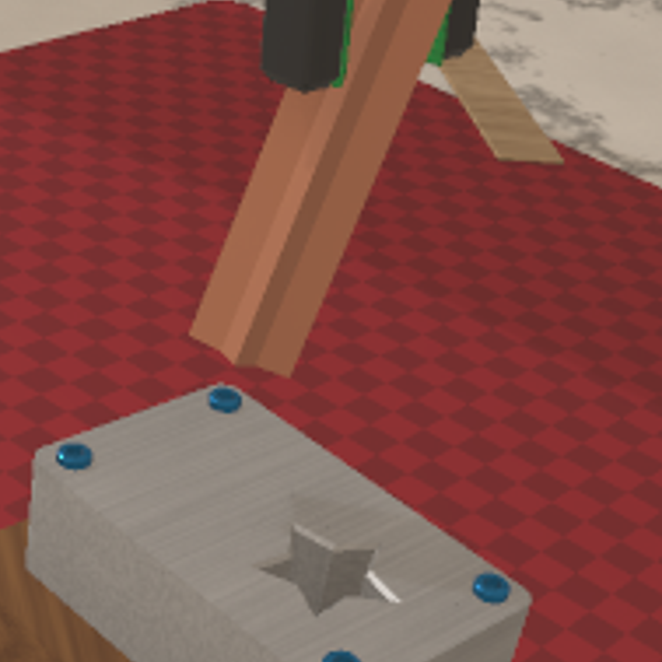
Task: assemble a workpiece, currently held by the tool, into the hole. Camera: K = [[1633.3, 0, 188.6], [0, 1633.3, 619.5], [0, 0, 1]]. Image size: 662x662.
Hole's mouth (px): (328, 569)
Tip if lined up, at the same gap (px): (358, 435)
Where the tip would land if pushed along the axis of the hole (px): (219, 483)

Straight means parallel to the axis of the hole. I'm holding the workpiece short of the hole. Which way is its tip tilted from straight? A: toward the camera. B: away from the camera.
A

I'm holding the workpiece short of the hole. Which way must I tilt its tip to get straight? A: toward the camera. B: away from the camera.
B

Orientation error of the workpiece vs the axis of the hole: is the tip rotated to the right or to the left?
Left

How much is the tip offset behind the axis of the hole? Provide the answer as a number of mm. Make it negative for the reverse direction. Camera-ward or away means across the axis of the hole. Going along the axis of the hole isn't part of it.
17.0

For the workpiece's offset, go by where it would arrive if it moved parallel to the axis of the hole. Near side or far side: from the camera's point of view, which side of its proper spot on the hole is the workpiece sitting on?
Far side
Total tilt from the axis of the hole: 20°
